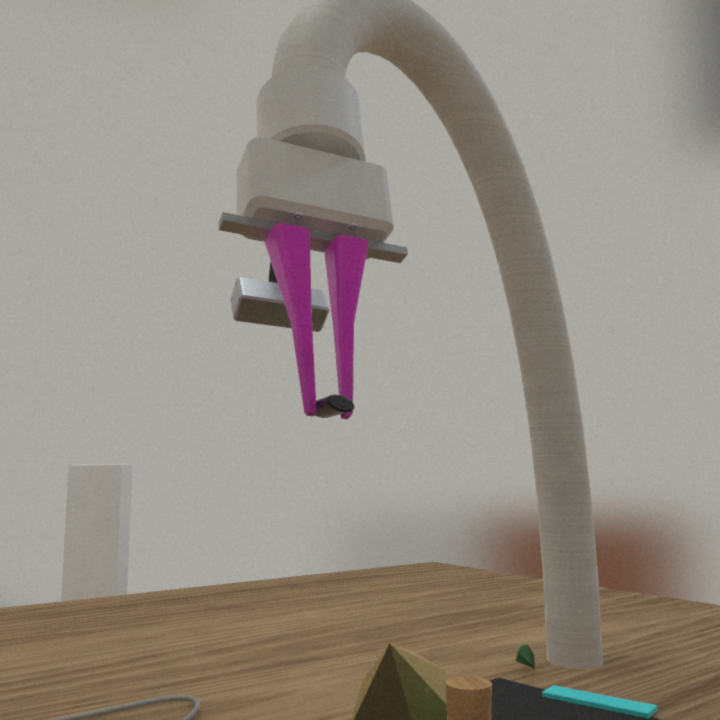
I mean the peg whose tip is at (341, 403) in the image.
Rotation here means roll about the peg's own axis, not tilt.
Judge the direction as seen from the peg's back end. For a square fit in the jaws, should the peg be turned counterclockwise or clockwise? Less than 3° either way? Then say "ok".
Clockwise
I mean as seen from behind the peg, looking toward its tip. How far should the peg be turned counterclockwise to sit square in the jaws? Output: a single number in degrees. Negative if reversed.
-12
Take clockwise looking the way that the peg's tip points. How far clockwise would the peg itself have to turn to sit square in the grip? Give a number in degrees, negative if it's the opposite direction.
12
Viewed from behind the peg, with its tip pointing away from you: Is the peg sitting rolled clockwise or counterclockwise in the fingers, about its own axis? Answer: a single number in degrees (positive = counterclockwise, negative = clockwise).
12
